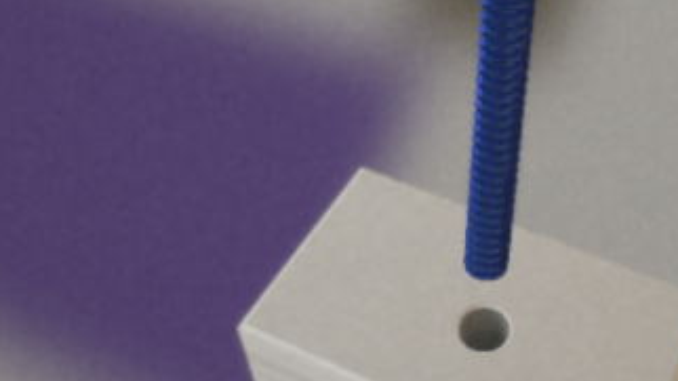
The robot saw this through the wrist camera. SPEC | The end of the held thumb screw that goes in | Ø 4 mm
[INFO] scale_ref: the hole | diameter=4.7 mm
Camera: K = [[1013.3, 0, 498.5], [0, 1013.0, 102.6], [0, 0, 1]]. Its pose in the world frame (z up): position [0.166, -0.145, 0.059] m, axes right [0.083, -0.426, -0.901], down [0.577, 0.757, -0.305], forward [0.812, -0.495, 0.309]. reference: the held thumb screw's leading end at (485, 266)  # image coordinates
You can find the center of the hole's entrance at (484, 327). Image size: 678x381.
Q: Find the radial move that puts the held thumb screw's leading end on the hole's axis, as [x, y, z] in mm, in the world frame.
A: [-0.2, 1.1, -0.3]
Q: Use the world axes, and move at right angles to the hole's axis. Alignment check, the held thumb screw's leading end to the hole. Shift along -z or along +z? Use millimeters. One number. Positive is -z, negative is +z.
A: 0
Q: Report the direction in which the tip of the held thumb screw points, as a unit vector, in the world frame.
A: [0.94, 0.35, 0.00]
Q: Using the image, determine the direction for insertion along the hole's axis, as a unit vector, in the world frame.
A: [0.98, 0.19, 0.00]
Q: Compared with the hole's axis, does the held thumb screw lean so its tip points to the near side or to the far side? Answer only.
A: Near side
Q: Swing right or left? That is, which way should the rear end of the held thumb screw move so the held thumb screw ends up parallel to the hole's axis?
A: Left
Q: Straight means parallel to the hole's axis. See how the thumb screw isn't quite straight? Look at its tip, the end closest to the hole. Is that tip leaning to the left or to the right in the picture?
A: Left
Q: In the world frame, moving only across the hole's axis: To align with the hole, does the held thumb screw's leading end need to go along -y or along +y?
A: +y
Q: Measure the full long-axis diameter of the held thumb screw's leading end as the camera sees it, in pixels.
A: 44 px
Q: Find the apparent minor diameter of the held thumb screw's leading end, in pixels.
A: 32 px
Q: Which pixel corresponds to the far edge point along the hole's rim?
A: (484, 306)
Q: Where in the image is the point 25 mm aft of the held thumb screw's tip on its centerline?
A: (507, 18)
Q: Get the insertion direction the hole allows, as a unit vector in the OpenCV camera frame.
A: [0.00, 0.71, 0.70]
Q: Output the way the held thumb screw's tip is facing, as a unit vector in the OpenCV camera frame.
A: [-0.07, 0.81, 0.59]
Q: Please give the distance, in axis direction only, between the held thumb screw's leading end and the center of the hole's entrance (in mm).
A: 8 mm
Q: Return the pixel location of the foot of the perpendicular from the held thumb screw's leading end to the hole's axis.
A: (483, 277)
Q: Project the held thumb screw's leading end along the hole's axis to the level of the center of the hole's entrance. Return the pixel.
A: (486, 317)
